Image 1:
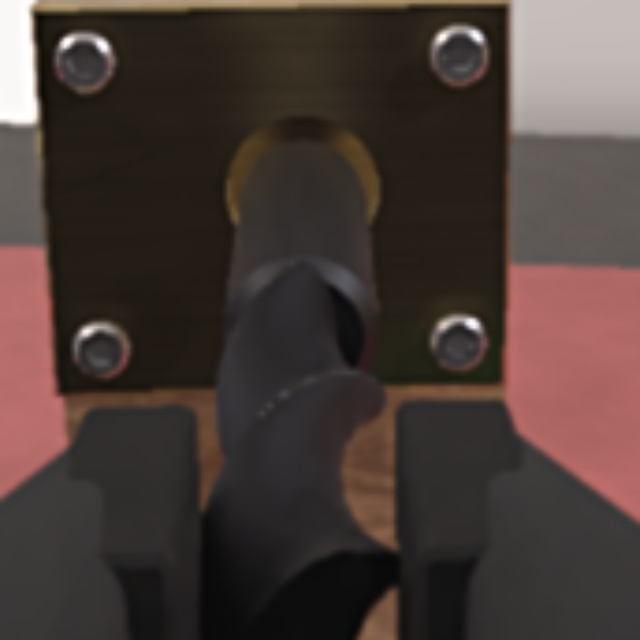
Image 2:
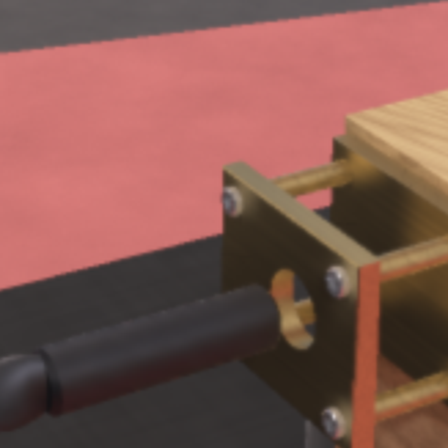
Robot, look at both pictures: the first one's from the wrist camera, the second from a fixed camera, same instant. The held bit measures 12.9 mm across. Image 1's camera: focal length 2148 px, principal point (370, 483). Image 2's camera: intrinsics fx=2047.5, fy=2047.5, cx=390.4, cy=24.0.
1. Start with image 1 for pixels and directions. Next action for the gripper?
It's lined up and straight, so slide it straight in.

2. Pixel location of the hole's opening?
(302, 191)

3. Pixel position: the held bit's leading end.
(302, 200)

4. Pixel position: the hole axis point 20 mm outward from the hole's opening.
(303, 238)

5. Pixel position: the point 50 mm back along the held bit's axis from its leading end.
(301, 344)

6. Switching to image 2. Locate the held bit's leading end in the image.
(268, 315)

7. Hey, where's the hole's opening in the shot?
(292, 309)

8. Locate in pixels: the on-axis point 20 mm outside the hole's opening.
(203, 336)

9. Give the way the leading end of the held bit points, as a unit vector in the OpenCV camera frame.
[0.82, -0.18, 0.54]

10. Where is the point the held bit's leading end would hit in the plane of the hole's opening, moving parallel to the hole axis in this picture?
(292, 307)

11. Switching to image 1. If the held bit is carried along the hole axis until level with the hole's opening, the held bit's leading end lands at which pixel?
(302, 188)

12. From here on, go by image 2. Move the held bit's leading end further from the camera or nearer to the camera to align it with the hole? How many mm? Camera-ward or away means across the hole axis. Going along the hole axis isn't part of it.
further, 0.2 mm
